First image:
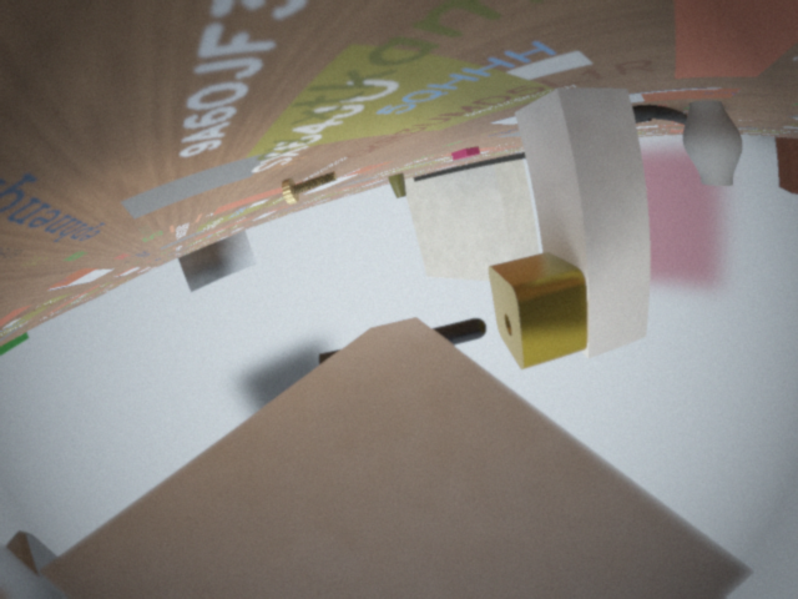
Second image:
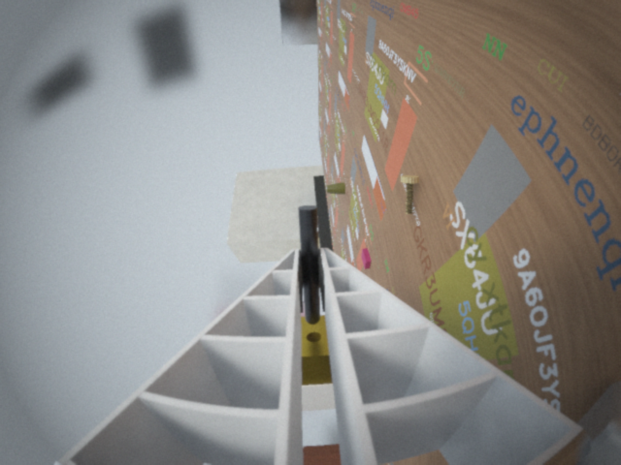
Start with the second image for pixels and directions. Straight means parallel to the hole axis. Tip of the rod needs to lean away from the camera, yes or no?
No
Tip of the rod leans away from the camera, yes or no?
Yes
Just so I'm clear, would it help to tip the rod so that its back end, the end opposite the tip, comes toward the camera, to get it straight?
No
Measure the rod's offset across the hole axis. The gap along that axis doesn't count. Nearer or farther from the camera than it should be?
farther
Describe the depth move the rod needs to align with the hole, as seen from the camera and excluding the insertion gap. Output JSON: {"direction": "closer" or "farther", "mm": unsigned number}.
{"direction": "closer", "mm": 3.3}
